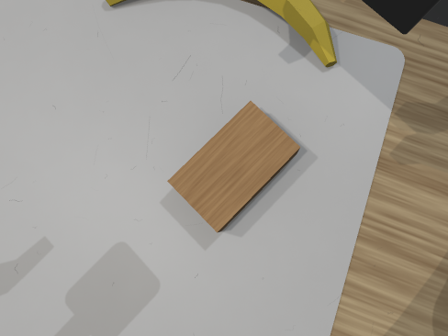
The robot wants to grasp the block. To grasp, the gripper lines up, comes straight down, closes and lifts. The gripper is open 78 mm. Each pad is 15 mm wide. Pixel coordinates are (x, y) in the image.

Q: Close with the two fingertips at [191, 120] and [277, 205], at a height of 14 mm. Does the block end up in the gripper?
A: Yes
